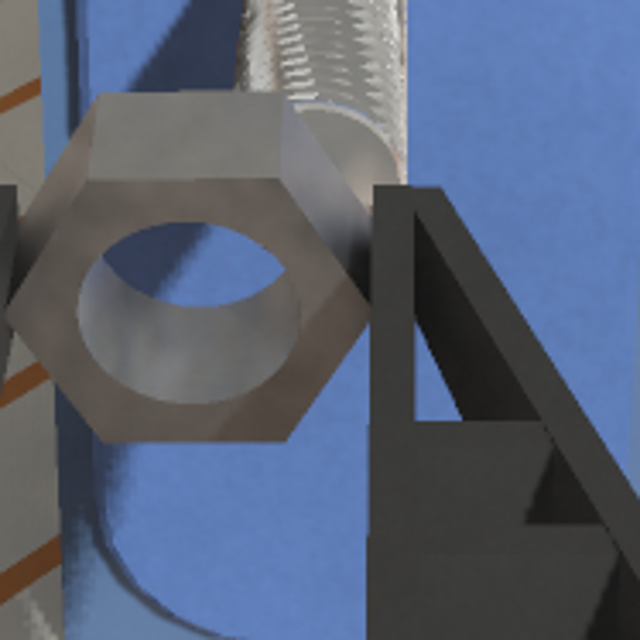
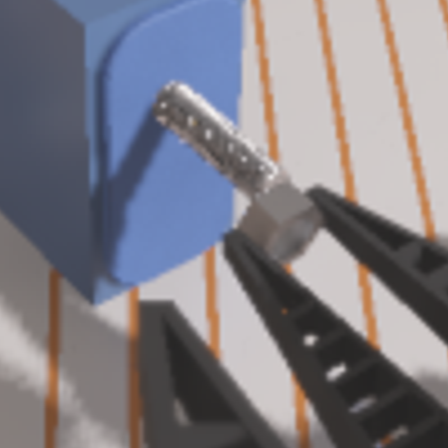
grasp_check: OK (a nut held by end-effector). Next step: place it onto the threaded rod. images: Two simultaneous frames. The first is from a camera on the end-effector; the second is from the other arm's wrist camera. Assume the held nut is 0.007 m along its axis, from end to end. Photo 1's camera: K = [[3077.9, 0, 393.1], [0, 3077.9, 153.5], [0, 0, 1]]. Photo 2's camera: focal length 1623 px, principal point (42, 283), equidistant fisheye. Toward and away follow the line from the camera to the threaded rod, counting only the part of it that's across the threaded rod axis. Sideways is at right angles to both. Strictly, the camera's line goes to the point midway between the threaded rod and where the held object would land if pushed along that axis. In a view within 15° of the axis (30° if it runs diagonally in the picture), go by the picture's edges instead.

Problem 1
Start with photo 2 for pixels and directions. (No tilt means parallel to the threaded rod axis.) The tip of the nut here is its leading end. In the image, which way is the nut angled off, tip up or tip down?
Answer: Tip up
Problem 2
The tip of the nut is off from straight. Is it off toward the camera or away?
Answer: toward
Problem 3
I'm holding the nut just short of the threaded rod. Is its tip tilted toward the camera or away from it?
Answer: Toward the camera.
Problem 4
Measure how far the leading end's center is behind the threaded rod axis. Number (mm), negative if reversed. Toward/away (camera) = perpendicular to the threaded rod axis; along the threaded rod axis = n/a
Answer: -3.1
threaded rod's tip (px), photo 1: (315, 186)
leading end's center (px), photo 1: (196, 219)
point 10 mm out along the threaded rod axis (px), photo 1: (309, 299)
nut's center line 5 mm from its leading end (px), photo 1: (191, 288)
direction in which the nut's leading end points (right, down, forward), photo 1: [-0.01, -0.53, 0.84]
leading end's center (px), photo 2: (265, 213)
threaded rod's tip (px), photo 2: (273, 190)
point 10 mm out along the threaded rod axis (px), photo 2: (312, 224)
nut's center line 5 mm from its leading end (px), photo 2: (285, 233)
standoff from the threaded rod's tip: 3.9 mm
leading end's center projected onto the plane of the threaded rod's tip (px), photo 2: (251, 200)
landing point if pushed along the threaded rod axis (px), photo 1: (202, 178)
